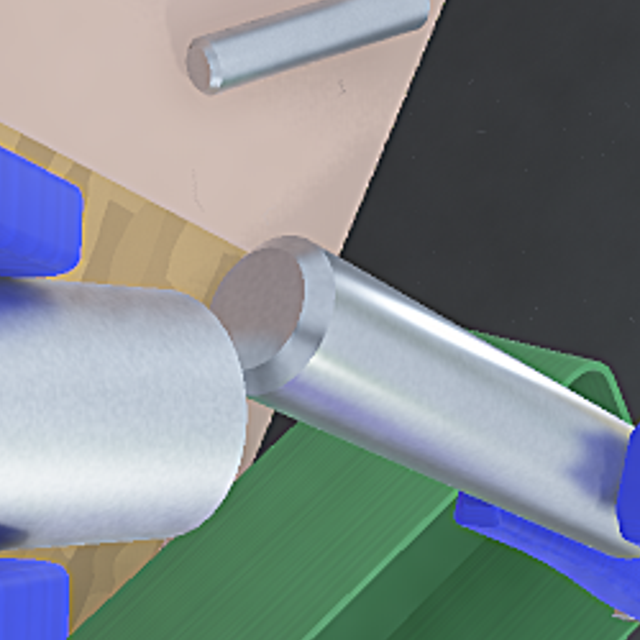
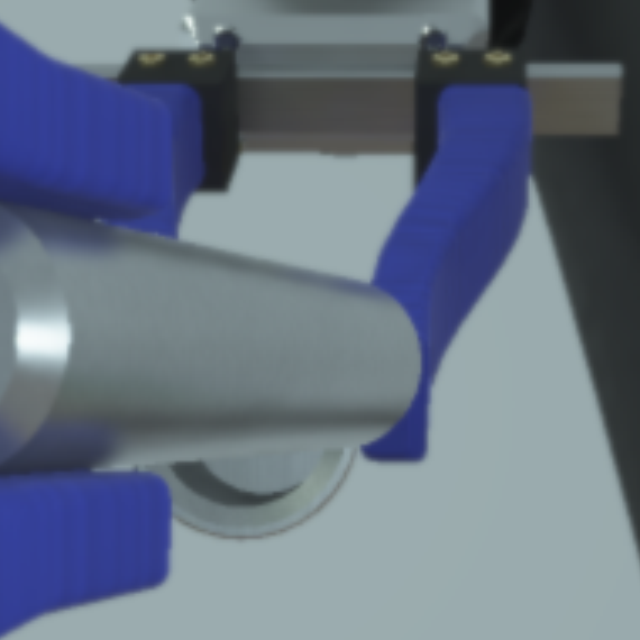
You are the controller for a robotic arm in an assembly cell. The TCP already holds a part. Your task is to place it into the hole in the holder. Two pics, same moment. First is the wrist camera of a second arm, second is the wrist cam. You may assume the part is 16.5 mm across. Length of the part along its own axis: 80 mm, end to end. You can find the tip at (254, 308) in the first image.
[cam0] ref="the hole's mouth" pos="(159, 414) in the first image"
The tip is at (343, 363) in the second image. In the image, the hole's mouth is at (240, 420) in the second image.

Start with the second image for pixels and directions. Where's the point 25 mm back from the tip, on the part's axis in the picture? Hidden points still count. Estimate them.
(256, 357)

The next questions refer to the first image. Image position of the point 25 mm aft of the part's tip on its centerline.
(403, 383)

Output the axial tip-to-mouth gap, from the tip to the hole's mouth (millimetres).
7.1

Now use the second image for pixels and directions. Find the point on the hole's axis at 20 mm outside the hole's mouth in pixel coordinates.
(224, 421)

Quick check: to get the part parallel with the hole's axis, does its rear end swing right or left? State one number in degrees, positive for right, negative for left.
+16

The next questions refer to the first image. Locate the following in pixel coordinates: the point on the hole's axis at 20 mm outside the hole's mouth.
(297, 414)

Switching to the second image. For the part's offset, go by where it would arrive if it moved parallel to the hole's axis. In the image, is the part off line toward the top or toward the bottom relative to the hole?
Toward the top

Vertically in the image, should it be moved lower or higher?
Lower

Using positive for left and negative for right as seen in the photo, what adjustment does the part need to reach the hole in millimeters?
+10.5 mm

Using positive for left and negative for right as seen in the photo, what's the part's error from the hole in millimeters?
-10.5 mm

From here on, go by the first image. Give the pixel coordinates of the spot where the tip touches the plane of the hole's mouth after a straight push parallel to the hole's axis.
(202, 304)

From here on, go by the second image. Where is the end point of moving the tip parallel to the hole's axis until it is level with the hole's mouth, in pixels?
(344, 365)

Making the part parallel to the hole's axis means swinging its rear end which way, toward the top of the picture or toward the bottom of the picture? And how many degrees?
0°
